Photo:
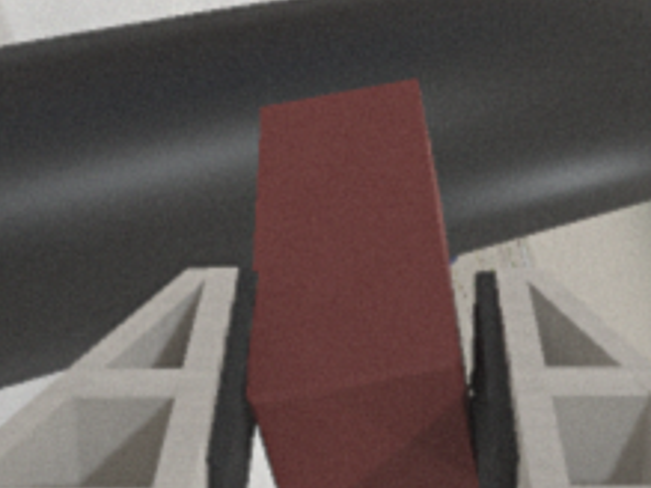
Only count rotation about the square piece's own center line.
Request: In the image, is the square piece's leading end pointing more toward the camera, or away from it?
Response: Away
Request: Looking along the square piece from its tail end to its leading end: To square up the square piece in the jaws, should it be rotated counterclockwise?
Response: No
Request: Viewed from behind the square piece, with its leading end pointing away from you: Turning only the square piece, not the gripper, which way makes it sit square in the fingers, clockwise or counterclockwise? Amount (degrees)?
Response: 10° clockwise
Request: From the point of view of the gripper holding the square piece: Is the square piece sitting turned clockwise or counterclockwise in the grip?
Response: Counterclockwise
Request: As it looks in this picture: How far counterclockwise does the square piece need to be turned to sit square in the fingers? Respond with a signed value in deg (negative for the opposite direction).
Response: -10
